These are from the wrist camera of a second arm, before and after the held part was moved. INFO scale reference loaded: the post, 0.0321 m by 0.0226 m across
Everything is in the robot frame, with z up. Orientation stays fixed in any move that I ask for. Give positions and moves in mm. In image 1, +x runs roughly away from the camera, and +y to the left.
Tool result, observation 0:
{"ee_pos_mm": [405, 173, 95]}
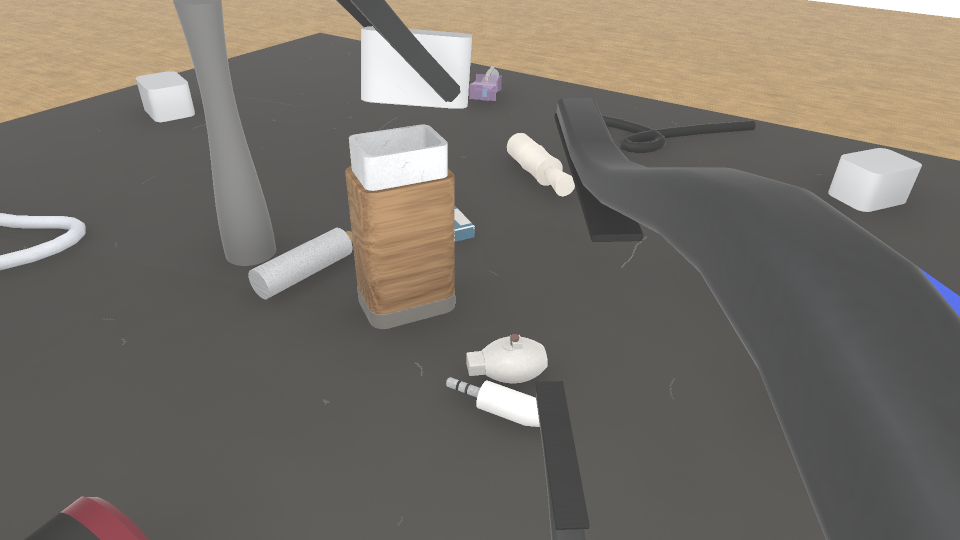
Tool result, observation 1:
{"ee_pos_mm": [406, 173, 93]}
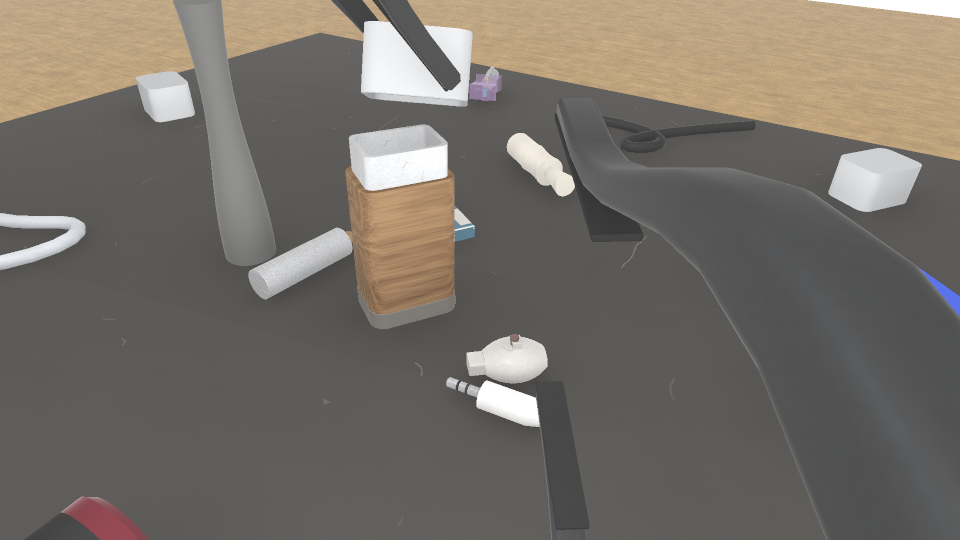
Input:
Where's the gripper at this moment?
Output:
[406, 173, 93]
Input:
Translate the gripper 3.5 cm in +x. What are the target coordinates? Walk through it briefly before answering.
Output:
Now at [406, 173, 93]
Move by [35, 0, 0]
x: 406 + 35 = 441
y: 173 + 0 = 173
z: 93 + 0 = 93
Answer: [441, 173, 93]
